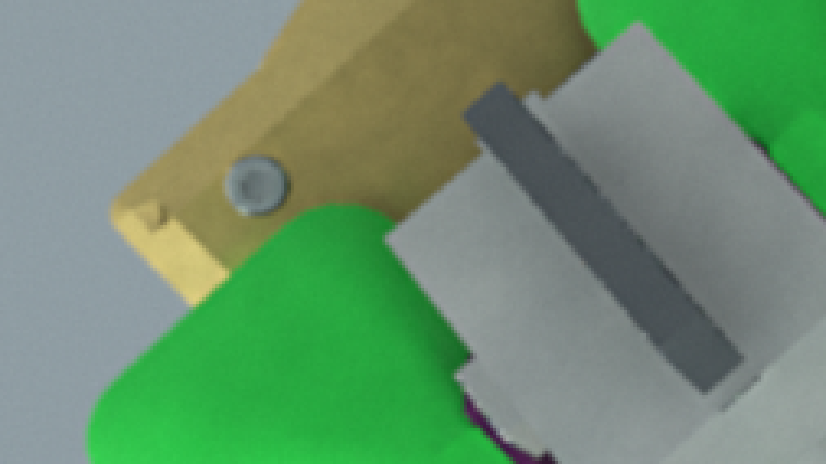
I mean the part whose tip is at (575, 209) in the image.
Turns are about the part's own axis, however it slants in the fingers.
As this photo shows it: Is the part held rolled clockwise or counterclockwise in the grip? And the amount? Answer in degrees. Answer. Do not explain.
Clockwise, 2 deg
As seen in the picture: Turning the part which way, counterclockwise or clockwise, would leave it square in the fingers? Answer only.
Counterclockwise
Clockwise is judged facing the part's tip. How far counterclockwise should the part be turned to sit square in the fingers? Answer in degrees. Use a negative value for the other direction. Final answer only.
2
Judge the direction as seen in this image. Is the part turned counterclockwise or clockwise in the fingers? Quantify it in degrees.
Clockwise, 2 deg
